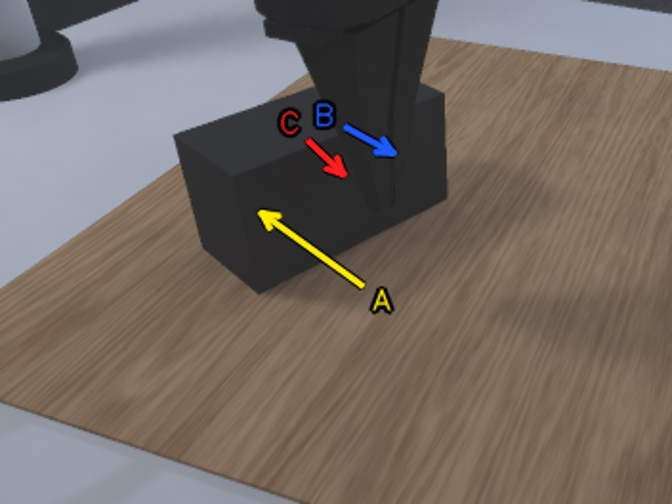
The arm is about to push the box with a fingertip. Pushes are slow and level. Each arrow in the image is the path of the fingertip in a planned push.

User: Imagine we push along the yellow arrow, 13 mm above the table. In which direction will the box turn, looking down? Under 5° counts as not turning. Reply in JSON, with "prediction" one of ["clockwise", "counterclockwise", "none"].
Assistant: {"prediction": "clockwise"}
